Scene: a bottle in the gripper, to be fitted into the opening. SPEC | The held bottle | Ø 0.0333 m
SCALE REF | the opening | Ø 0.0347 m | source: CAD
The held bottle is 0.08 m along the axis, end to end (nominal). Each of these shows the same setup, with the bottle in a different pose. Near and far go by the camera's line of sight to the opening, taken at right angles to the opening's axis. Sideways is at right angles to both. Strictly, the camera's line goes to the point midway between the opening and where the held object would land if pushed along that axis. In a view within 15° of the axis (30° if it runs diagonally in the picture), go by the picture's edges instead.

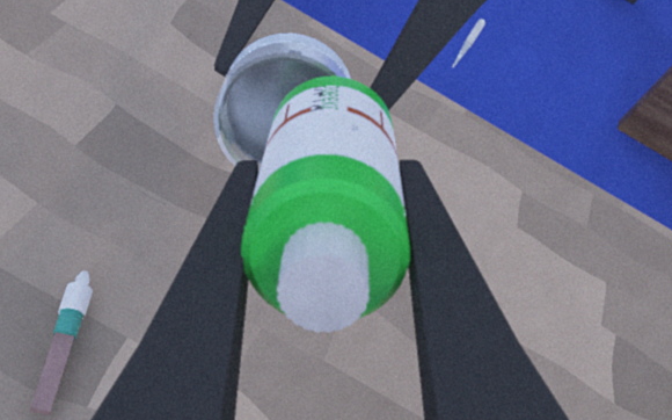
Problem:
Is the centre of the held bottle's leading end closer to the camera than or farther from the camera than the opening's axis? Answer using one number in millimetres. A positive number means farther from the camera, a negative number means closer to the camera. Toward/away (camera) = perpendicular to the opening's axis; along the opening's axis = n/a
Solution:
1.1
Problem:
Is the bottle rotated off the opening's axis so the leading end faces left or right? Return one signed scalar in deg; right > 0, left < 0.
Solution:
1.5
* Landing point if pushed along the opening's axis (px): (332, 129)
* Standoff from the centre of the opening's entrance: 1.9 mm

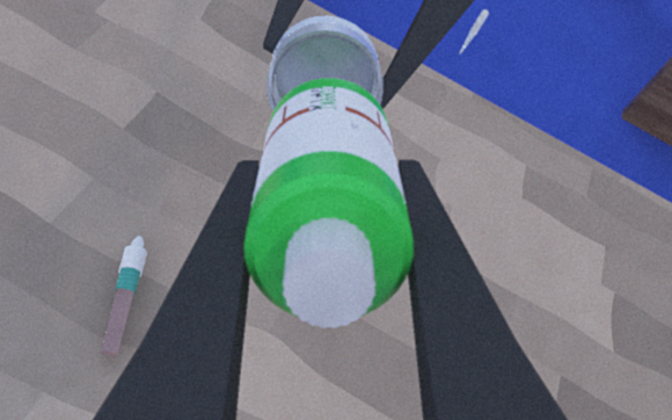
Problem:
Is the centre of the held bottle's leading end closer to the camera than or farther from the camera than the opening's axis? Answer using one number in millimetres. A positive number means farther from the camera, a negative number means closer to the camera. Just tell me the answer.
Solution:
-2.1
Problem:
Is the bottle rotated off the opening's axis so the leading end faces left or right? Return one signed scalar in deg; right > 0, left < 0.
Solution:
0.0
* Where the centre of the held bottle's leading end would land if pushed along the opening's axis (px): (328, 82)
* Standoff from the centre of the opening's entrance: 50.1 mm

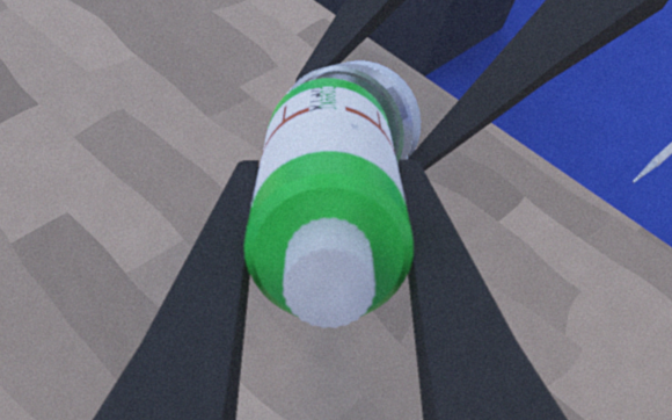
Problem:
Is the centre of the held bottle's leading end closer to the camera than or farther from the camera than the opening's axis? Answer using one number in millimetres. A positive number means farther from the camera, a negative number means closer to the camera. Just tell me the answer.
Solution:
-2.4
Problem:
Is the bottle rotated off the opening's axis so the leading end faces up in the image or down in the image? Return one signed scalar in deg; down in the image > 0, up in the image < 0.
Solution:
-18.4
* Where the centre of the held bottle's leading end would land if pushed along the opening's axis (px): (343, 126)
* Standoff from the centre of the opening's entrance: 13.6 mm

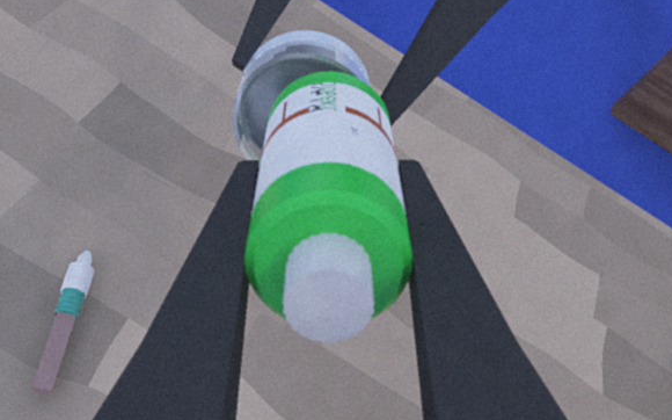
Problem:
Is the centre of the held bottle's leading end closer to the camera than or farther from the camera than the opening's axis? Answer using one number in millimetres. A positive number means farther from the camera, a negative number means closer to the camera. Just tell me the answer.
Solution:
0.2
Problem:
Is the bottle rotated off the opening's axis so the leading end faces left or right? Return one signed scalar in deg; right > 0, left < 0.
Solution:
0.0
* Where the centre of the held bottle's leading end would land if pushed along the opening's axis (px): (328, 123)
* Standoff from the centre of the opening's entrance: 1.6 mm

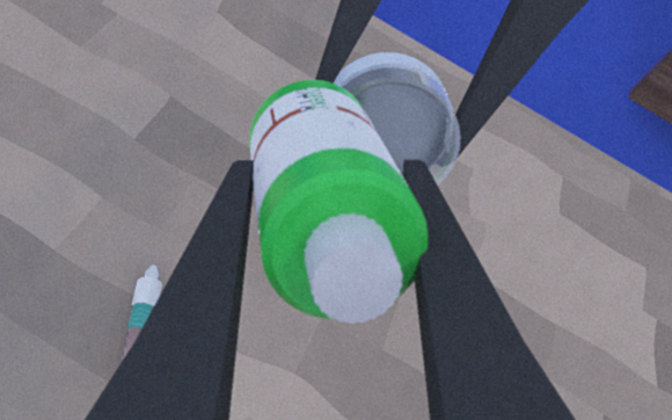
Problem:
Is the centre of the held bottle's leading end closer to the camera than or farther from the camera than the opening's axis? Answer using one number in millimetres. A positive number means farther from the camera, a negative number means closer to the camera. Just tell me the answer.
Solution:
-6.3
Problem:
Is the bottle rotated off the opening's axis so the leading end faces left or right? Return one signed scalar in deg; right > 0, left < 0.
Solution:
-7.7
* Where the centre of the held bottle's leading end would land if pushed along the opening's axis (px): (309, 128)
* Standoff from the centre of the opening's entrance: 5.4 mm

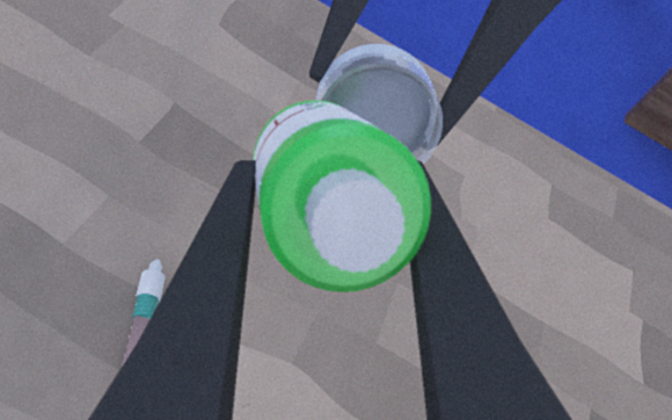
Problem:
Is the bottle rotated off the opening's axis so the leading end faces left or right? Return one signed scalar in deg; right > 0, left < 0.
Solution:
-7.8
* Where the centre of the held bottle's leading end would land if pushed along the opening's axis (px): (314, 125)
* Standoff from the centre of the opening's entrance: 27.5 mm
